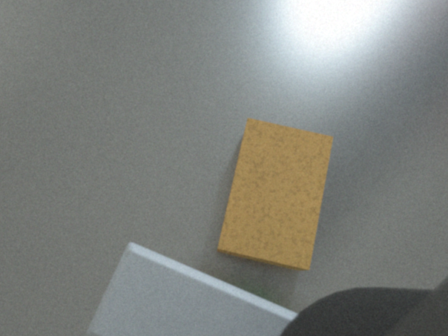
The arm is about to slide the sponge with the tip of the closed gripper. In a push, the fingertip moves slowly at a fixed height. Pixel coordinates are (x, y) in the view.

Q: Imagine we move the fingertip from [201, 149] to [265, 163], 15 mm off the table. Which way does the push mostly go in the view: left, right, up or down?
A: right

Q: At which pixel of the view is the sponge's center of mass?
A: [273, 195]

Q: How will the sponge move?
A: It slides, and turns clockwise by about 20° (seen from above).
